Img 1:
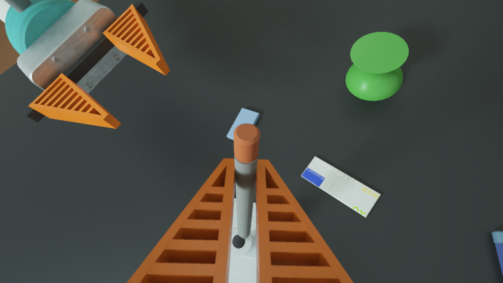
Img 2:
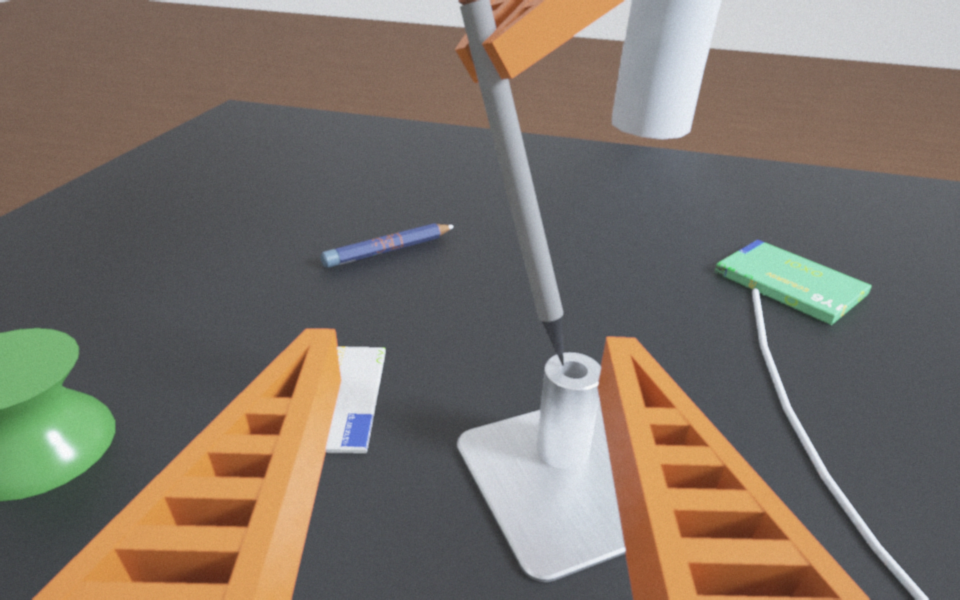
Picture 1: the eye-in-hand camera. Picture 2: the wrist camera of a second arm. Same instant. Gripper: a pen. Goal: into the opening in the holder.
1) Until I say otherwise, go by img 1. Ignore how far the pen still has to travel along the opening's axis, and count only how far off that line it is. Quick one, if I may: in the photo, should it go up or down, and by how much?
Down, 2.8 mm
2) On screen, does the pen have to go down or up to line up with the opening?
Down
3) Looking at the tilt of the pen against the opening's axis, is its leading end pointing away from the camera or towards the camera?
away
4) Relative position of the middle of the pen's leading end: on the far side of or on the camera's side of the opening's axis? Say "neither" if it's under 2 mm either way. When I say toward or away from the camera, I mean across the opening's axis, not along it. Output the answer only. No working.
camera's side
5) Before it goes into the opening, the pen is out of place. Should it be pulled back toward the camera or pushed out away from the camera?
Pushed out
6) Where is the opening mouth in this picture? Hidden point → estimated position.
[238, 241]
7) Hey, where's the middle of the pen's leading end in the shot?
[243, 238]
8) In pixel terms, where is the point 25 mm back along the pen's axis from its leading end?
[244, 229]
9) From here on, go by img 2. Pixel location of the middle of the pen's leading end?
[562, 365]
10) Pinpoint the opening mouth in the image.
[574, 369]
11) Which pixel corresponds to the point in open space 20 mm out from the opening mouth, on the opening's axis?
[580, 324]
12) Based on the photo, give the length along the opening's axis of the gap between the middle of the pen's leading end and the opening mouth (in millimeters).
0.3
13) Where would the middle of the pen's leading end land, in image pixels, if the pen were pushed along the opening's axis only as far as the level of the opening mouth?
[562, 365]
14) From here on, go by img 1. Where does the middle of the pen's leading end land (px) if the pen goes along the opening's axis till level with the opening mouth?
[243, 239]
